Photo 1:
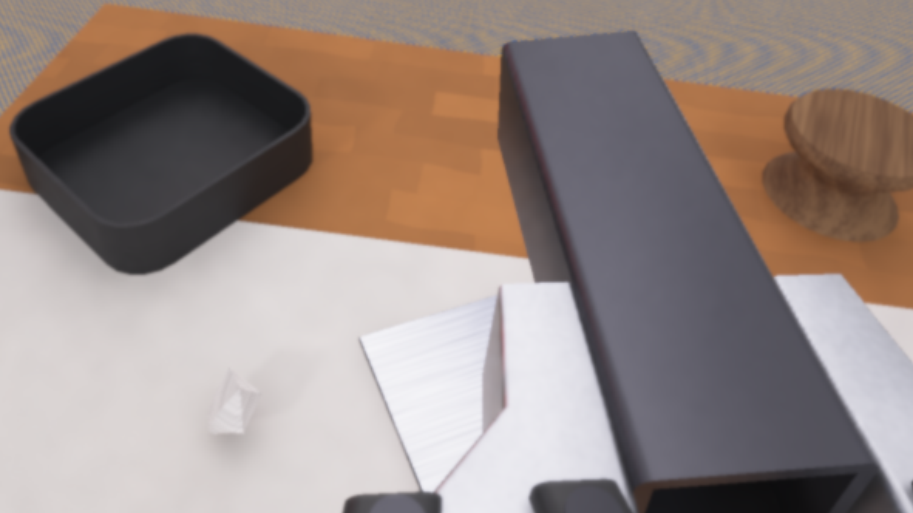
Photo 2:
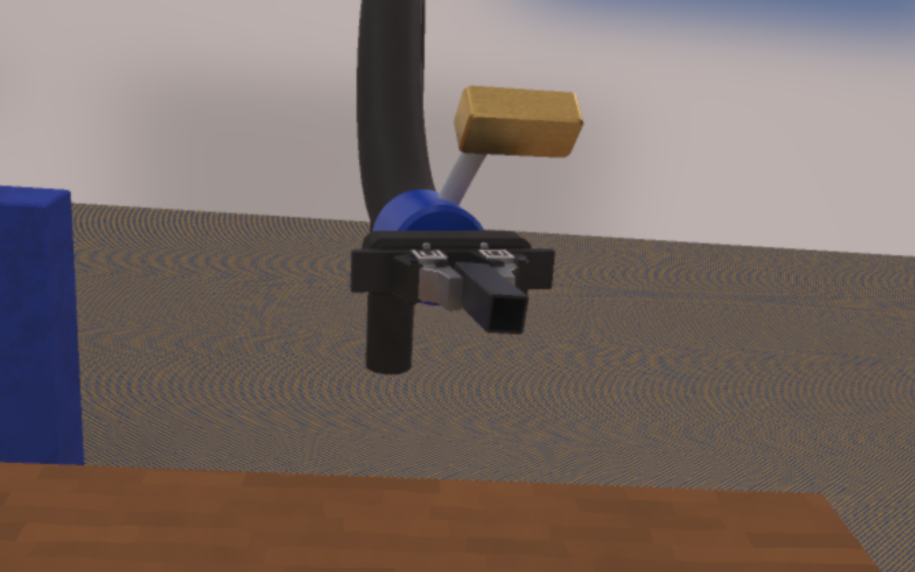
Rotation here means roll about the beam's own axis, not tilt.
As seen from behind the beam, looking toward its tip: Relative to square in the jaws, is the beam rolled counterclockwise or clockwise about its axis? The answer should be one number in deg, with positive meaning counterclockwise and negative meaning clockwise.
5
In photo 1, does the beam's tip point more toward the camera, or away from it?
away
